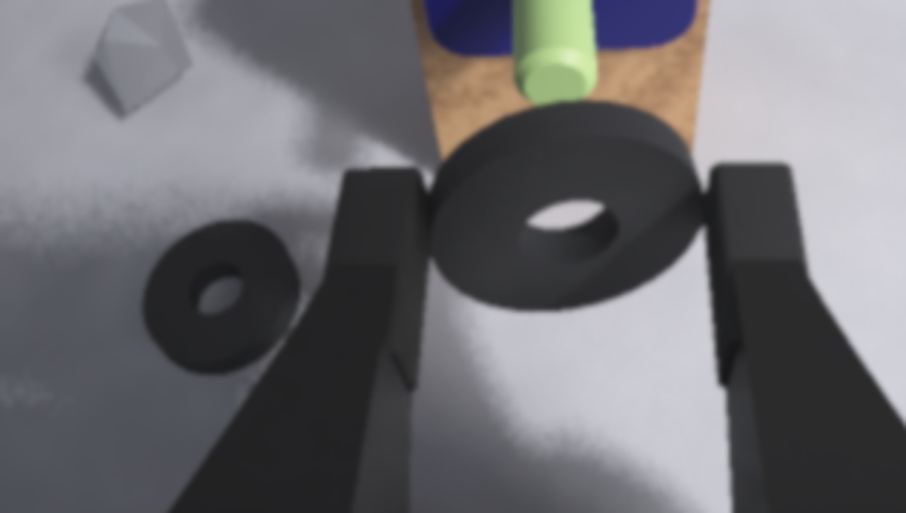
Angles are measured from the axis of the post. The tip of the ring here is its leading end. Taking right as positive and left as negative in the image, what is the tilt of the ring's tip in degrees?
-7°
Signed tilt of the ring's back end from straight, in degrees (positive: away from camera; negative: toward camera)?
-2°
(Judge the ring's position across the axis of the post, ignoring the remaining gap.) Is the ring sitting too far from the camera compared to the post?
Yes
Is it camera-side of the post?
No.
